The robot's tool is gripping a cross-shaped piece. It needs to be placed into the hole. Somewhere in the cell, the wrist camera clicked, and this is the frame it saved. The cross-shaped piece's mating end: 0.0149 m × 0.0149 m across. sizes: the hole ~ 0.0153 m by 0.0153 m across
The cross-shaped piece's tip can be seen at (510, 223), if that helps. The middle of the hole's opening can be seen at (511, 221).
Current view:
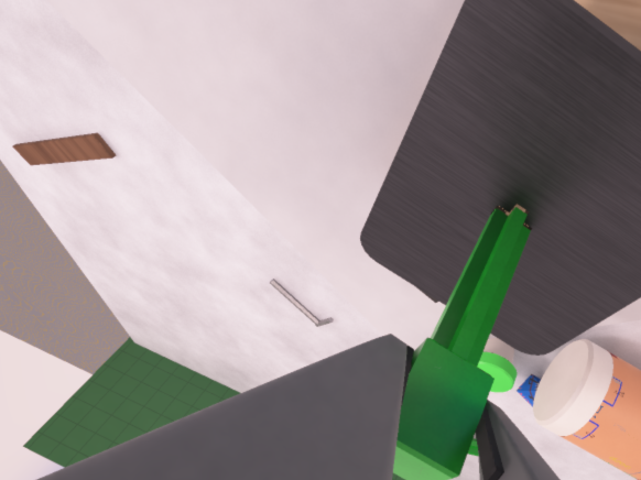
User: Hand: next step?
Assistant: It's lined up and straight, so guide it straight in.
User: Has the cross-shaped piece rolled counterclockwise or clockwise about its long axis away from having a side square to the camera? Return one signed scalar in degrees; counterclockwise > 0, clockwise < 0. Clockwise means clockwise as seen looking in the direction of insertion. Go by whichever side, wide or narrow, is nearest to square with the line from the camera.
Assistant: -14
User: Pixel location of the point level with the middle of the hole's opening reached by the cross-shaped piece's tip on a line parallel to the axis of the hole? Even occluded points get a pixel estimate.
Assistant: (511, 221)
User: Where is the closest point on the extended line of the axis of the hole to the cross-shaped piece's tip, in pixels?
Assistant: (510, 223)
